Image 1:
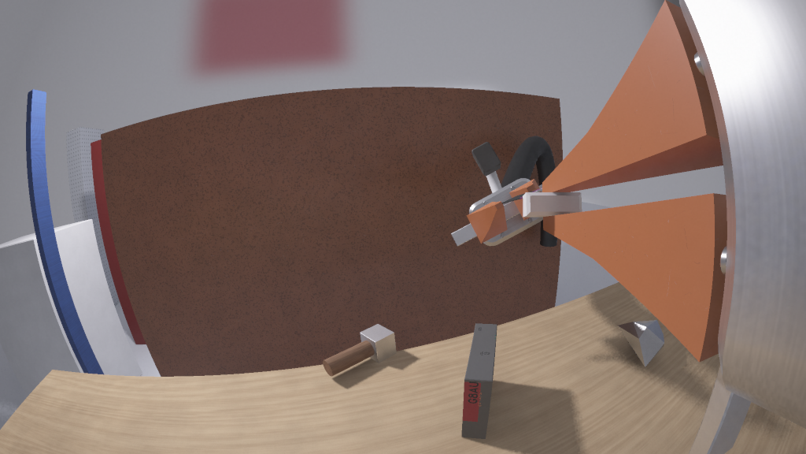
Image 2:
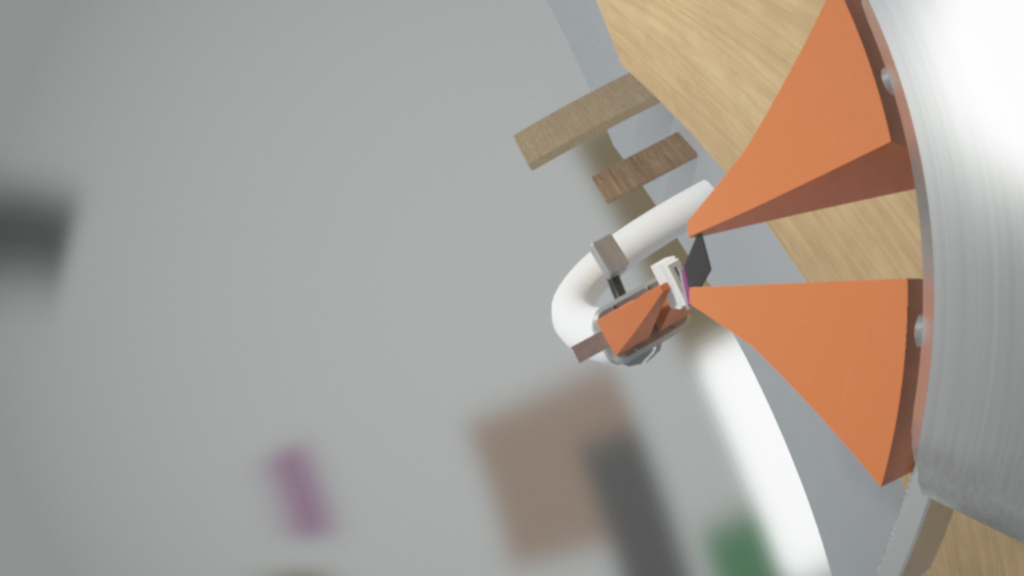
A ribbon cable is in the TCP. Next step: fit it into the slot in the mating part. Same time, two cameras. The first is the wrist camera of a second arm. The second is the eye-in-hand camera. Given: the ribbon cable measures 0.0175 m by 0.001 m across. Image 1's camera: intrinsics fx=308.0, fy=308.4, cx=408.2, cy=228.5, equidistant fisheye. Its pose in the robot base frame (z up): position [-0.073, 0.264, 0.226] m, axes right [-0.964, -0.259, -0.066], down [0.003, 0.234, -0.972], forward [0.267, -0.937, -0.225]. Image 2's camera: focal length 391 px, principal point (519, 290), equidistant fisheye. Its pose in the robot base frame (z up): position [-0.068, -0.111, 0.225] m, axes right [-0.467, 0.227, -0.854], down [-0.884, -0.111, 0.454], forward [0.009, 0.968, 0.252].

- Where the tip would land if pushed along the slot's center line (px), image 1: (545, 185)
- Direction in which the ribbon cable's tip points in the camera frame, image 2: [0.18, 0.40, 0.90]
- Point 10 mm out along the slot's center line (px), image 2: (690, 281)
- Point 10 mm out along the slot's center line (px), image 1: (543, 208)
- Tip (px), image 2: (684, 292)

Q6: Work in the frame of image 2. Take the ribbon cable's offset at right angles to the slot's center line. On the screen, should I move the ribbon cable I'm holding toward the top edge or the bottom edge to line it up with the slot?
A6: top

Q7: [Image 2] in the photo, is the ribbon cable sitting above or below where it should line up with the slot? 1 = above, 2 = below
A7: 2

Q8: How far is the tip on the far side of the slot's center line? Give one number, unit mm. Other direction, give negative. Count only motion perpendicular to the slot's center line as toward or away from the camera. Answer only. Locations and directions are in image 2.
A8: -10.6
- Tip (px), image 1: (538, 191)
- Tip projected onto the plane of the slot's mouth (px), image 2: (664, 292)
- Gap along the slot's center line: 26.4 mm
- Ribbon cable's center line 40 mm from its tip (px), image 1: (508, 200)
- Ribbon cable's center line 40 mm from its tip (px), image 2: (705, 249)

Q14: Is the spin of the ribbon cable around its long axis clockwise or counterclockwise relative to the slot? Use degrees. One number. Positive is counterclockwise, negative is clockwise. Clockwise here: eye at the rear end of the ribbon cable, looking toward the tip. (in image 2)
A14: -24

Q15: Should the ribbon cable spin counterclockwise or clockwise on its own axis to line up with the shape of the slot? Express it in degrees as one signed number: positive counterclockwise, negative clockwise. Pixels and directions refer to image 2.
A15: 24

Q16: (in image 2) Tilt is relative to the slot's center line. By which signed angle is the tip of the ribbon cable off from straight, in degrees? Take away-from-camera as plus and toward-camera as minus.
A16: +9°
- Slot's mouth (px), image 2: (682, 282)

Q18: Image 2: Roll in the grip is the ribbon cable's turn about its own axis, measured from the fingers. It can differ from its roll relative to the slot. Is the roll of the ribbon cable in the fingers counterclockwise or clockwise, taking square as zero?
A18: Counterclockwise
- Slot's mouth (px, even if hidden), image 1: (546, 207)

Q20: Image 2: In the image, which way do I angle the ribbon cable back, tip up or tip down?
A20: Tip up

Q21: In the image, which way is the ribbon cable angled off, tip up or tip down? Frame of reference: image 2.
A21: Tip down

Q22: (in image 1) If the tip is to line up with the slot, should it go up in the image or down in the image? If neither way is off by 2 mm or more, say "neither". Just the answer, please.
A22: Down

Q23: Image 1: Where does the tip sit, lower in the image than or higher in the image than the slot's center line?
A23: Higher
